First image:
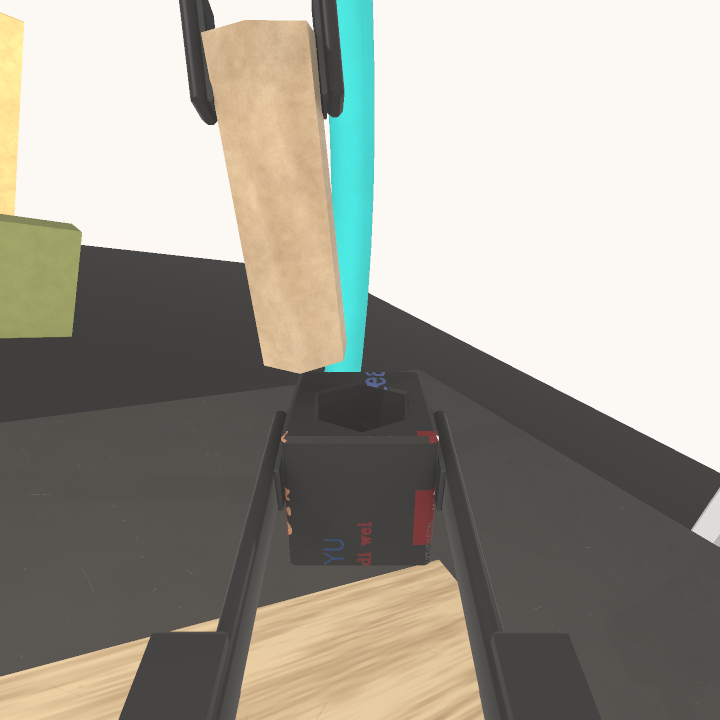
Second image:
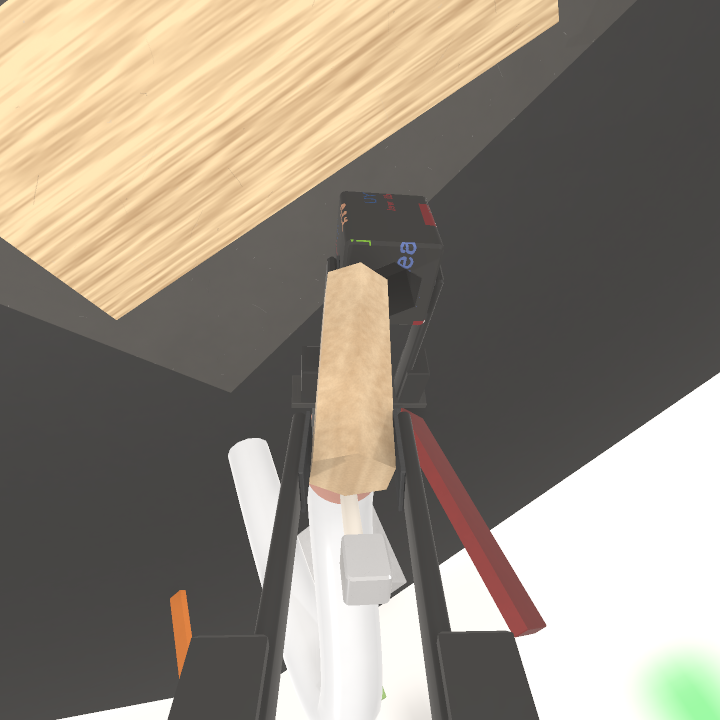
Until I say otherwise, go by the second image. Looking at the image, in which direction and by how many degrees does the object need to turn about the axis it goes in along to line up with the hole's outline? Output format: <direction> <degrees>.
counterclockwise 2

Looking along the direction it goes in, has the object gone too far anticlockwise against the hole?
No

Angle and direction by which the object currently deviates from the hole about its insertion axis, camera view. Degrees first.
2° clockwise

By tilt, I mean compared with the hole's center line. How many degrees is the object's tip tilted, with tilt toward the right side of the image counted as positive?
6°

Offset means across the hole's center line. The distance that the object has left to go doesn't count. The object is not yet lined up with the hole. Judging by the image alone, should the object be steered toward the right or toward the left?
Toward the right

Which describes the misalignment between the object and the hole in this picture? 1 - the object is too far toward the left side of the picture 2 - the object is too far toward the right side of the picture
1

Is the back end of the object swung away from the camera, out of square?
Yes

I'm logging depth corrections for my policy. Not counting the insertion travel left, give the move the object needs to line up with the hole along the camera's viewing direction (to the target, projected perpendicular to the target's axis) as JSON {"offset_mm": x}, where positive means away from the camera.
{"offset_mm": 16}
